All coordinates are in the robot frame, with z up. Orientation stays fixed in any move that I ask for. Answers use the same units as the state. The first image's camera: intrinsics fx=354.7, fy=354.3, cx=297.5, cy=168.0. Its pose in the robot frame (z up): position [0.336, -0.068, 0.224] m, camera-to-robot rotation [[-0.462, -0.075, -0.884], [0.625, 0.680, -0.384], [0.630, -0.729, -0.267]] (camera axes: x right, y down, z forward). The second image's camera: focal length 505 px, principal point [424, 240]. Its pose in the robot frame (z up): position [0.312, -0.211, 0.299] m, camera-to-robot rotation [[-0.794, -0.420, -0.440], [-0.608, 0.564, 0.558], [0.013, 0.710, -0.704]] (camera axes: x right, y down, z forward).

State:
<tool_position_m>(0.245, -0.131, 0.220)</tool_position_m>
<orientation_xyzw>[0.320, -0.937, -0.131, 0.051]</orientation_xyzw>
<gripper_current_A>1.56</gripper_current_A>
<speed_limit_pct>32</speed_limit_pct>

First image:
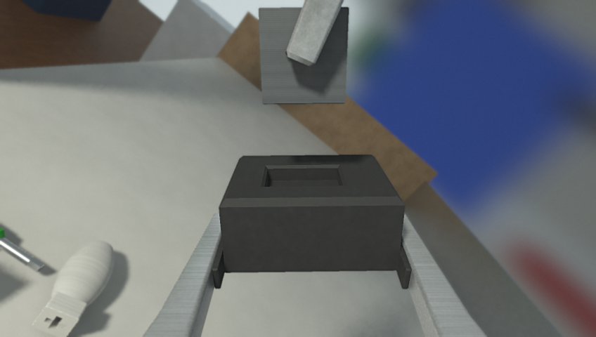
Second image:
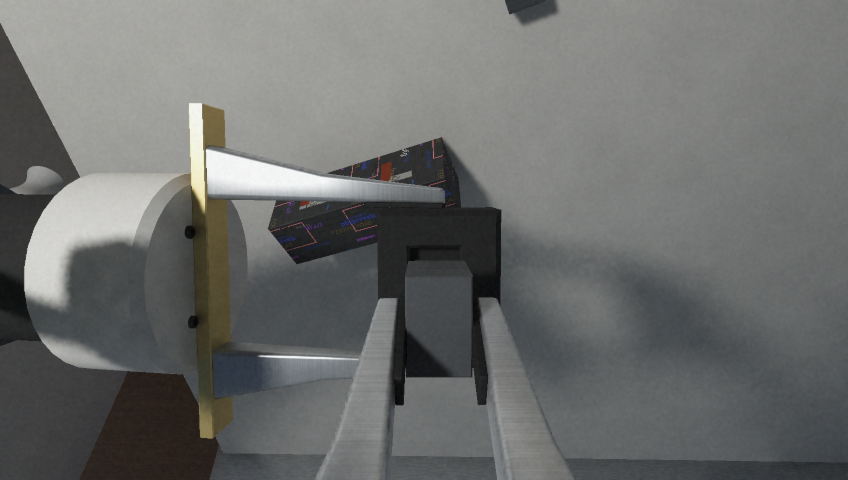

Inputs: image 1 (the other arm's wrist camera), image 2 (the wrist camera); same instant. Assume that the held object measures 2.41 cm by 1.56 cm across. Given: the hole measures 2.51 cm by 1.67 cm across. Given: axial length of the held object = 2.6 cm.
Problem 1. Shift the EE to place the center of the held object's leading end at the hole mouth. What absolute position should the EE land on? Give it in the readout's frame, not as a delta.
(0.235, -0.118, 0.200)
